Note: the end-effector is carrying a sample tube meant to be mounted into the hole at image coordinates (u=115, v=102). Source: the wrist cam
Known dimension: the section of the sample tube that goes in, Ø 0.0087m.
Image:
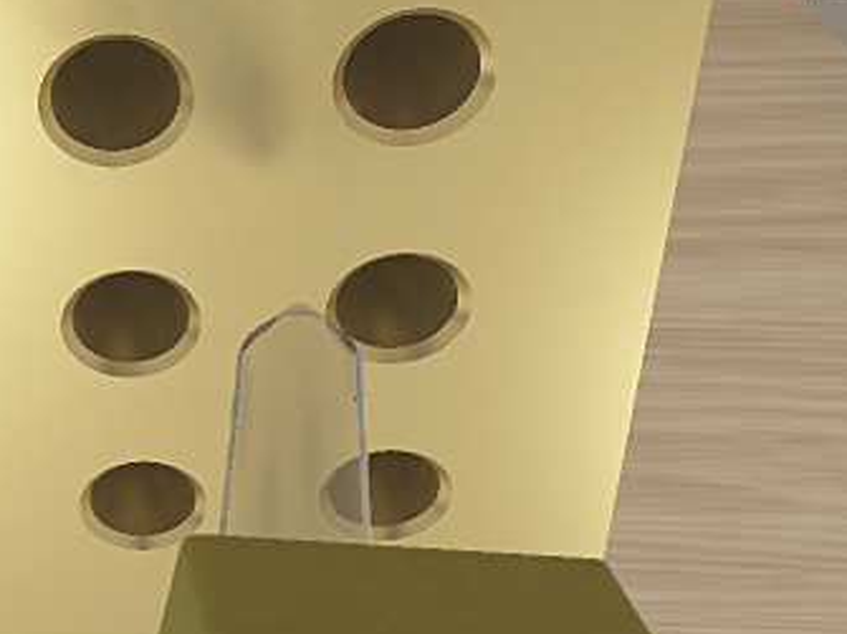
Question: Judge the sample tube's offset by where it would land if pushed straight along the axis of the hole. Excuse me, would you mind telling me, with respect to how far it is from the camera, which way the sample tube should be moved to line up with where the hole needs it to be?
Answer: Nearer the camera
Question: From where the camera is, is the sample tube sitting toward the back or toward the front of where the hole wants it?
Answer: back
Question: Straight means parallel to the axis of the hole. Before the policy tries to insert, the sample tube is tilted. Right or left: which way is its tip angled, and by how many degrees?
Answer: Right, 7.5 degrees
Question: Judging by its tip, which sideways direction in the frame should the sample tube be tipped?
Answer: Left
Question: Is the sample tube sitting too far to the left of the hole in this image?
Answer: No
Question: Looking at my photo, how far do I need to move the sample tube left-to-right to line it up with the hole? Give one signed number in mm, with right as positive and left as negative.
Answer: -11.2 mm
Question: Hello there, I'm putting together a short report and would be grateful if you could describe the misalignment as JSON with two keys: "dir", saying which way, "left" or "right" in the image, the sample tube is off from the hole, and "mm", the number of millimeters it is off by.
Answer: {"dir": "right", "mm": 11.2}
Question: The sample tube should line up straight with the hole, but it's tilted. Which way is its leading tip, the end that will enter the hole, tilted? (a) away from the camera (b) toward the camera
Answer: a
